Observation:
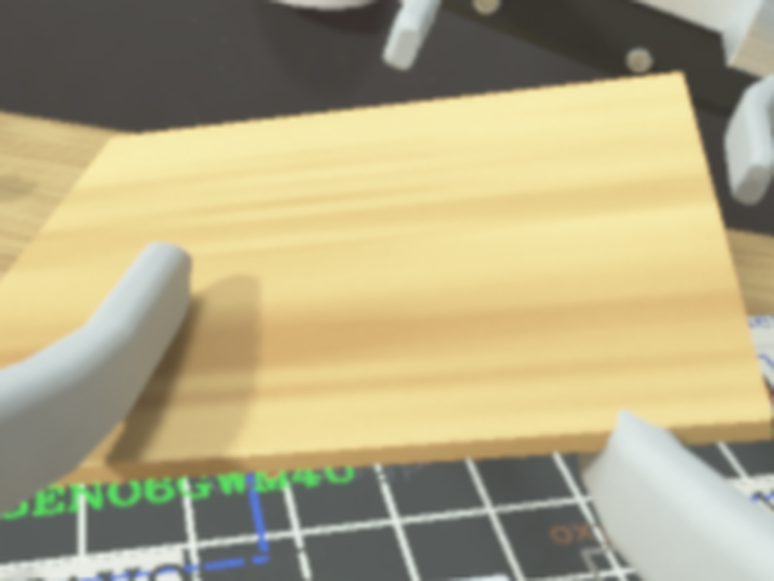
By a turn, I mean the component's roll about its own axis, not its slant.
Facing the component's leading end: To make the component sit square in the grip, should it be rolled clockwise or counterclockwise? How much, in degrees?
Counterclockwise, 16°

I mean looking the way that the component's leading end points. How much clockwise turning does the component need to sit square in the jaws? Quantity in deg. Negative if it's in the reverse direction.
16

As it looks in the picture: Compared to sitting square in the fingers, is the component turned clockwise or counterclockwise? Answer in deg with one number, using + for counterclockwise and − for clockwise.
16

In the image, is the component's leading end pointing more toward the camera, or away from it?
Away

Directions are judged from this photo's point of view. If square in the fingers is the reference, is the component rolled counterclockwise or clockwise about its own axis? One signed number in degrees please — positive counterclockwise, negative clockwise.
16
